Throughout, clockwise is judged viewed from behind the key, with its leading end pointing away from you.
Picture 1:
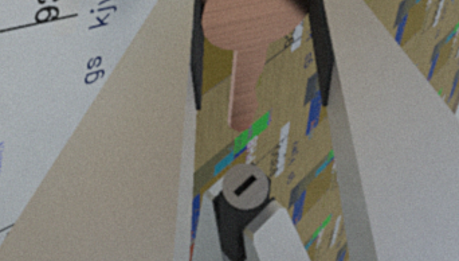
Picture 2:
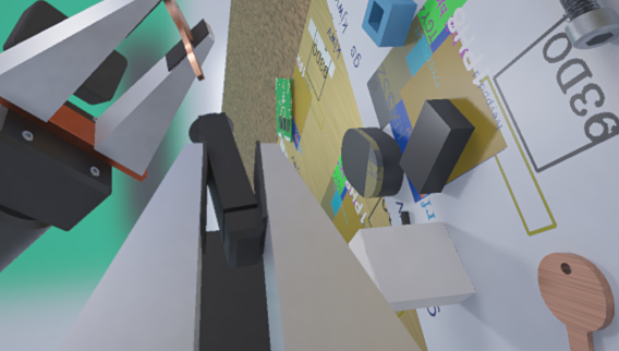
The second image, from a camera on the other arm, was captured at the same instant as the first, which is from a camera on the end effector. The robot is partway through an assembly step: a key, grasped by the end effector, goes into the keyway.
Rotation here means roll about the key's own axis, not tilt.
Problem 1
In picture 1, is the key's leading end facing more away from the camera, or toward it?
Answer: away
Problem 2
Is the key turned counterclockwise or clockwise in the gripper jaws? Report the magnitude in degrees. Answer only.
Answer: counterclockwise, 18°
